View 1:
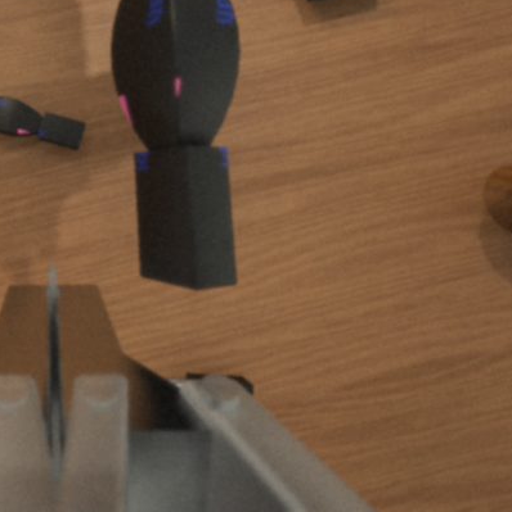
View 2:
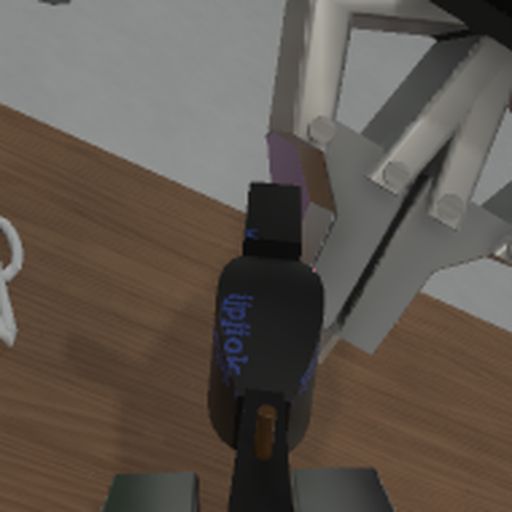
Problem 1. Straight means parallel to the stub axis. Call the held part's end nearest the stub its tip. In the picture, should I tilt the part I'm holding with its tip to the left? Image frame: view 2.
Yes
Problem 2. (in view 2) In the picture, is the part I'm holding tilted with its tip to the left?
No
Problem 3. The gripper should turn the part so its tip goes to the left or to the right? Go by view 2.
So the tip goes to the left.
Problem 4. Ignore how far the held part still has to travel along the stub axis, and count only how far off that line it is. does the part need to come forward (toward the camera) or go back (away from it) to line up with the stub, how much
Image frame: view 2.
back, 25.4 mm
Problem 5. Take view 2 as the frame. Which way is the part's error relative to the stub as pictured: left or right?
Left
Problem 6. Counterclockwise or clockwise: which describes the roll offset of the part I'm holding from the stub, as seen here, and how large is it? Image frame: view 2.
Counterclockwise, 26.8°.
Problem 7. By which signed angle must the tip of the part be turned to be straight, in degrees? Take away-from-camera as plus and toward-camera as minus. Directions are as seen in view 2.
+4.6°
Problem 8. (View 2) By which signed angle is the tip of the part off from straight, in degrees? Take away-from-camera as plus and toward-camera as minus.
-4.6°
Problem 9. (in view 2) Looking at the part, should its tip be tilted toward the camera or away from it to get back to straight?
away
